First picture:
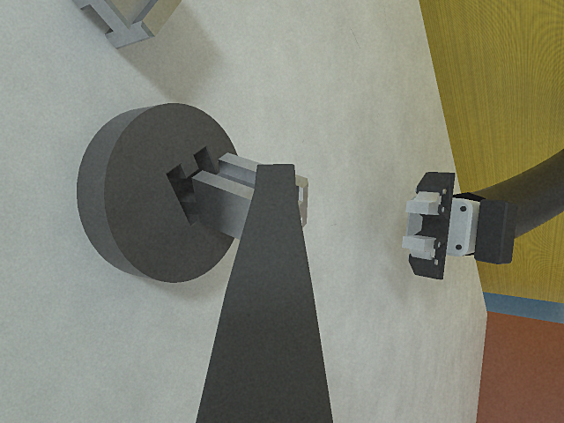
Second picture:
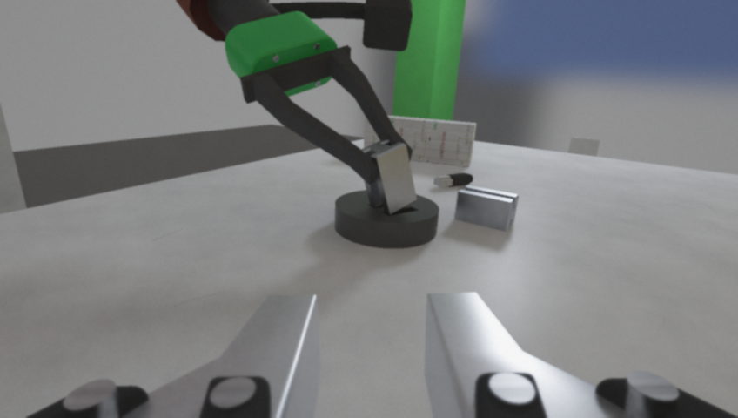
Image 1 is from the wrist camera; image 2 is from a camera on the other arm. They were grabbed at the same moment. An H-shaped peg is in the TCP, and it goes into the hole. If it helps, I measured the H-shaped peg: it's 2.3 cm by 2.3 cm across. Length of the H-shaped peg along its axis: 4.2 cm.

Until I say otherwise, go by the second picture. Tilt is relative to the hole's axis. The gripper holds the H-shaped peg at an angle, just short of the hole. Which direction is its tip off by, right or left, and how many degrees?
Right, 15 degrees

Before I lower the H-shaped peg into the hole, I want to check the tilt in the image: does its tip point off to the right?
Yes

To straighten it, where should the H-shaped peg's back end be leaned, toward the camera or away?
It should be leaned away from the camera.

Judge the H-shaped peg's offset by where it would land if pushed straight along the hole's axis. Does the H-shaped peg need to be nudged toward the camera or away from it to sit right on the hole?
Away from it

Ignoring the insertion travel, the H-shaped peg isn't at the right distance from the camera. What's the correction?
Move it farther from the camera.

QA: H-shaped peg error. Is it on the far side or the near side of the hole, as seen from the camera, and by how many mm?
Near side, 3.7 mm
